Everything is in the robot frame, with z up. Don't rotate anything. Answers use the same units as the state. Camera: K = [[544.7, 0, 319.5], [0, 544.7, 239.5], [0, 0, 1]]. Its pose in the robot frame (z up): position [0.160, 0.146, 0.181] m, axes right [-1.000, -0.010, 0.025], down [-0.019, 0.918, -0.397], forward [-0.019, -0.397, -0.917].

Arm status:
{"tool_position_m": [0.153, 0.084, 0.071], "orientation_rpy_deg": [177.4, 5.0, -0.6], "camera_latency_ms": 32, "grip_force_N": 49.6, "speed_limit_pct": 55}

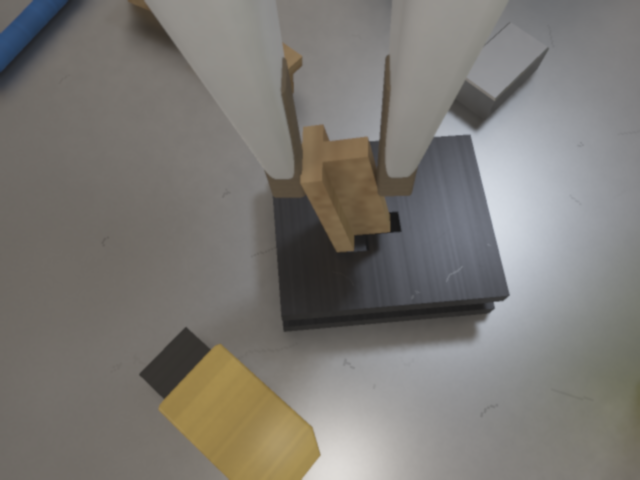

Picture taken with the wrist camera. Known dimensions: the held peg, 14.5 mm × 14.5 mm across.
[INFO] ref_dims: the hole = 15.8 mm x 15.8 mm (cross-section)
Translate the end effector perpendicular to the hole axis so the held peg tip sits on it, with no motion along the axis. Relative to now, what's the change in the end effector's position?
[-0.003, -0.003, 0.000]
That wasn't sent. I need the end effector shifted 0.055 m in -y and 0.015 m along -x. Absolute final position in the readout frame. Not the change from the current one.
[0.138, 0.029, 0.071]
